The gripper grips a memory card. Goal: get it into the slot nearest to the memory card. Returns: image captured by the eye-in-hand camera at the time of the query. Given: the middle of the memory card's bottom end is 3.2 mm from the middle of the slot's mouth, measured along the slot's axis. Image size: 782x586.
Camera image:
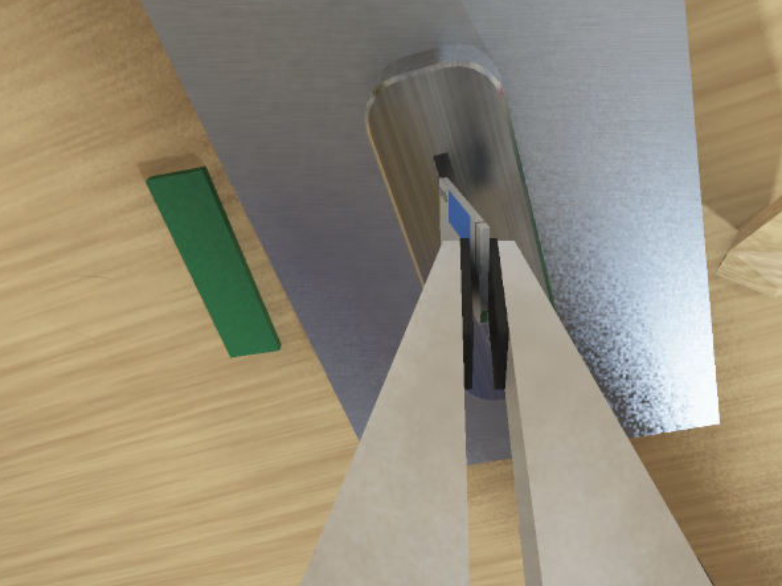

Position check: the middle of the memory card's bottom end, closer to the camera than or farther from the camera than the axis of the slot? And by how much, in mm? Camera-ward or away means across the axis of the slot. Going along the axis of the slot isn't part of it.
4.8 mm farther
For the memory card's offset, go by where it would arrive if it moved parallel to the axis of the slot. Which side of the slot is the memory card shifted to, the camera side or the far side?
The far side, 4.8 mm.
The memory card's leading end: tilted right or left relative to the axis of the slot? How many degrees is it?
17° left
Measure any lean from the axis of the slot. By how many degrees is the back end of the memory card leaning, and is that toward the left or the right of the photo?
17°, toward the right.
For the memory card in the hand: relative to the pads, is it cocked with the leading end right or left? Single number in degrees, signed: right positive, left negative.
-17
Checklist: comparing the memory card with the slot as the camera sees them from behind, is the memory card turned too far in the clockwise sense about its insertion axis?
Yes
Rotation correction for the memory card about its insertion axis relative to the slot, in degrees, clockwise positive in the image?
-15
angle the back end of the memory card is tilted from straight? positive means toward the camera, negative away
+5°
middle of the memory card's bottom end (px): [443, 220]
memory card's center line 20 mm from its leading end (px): [467, 253]
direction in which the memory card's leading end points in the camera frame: [-0.26, -0.40, 0.88]
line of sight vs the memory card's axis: 29°
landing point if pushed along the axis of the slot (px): [443, 214]
